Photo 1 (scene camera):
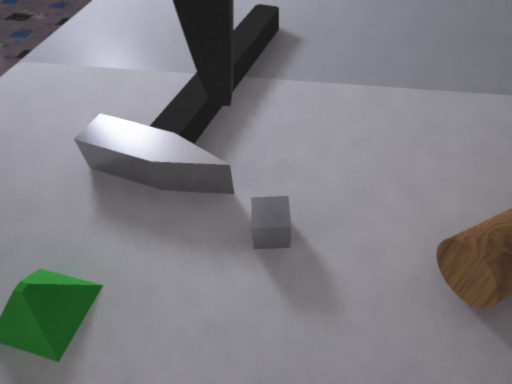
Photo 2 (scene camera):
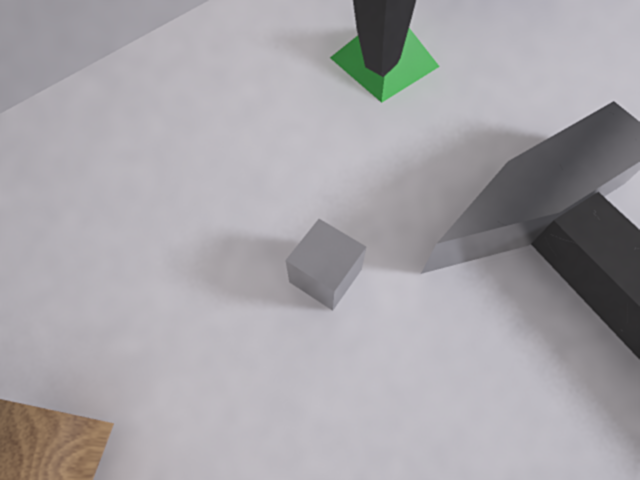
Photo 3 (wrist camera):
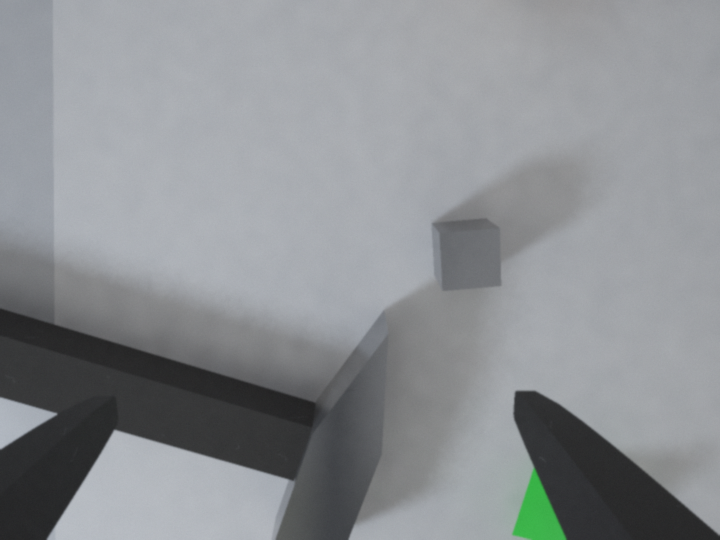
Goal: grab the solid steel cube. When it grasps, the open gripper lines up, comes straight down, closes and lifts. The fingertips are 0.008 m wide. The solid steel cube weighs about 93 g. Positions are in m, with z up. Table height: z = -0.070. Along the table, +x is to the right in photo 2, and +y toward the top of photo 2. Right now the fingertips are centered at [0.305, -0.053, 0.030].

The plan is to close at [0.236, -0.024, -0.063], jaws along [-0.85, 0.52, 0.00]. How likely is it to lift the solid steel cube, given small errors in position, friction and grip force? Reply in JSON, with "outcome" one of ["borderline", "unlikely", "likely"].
{"outcome": "likely"}
